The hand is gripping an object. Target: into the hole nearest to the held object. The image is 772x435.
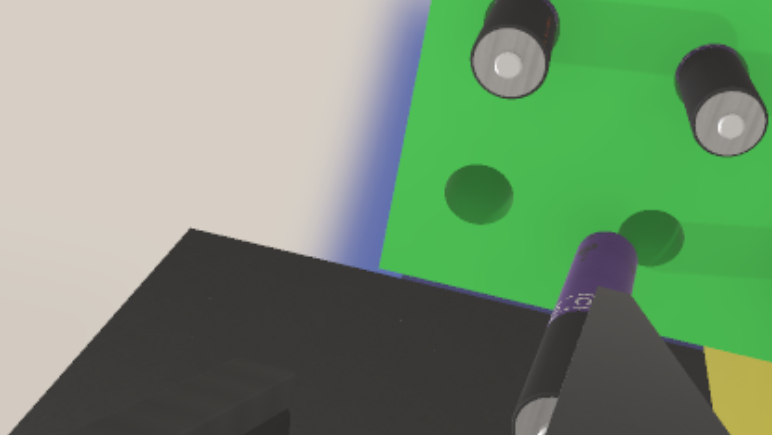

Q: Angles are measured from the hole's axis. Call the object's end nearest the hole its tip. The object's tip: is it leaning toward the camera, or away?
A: away
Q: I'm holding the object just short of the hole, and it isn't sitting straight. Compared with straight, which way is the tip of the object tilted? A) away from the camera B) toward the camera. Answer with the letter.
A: A
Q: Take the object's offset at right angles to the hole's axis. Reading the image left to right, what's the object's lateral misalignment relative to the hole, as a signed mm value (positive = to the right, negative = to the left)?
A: -7.7 mm
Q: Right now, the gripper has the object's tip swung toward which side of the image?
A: Right
